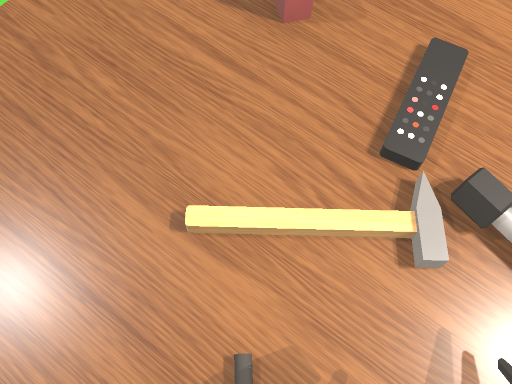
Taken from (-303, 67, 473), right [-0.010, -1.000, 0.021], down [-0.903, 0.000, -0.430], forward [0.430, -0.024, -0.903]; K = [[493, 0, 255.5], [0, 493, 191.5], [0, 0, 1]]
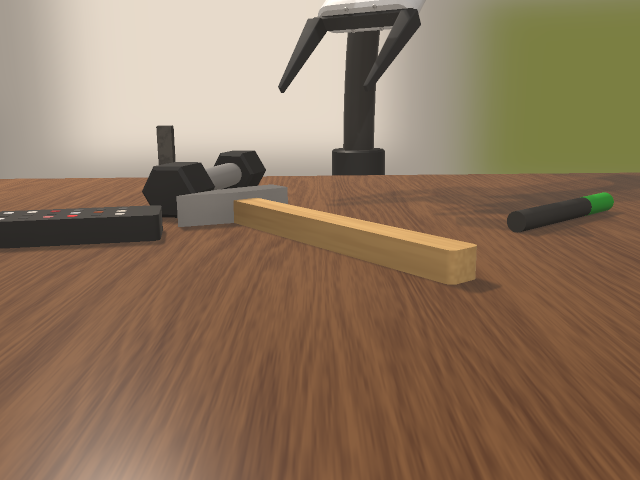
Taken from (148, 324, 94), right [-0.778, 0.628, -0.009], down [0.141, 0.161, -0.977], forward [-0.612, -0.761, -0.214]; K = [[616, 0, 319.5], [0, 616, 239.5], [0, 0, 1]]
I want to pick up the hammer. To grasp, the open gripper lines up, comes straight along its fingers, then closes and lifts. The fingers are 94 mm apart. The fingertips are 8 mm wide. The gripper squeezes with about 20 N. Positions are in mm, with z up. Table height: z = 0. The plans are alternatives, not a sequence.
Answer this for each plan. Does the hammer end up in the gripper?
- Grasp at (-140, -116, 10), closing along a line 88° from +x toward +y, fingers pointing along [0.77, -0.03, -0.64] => Yes
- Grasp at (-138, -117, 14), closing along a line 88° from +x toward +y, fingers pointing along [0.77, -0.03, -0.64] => Yes
